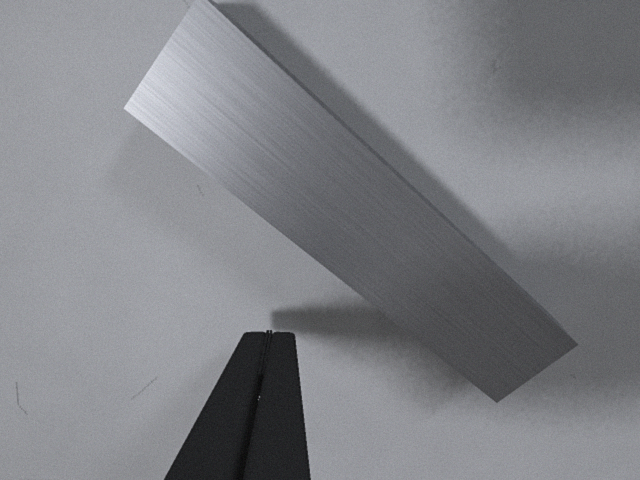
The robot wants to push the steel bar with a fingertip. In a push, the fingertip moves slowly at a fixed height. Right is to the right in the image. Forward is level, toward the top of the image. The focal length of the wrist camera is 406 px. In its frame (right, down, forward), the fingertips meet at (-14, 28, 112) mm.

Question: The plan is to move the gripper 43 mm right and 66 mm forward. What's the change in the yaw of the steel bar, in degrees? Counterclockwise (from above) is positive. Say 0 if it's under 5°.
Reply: -40
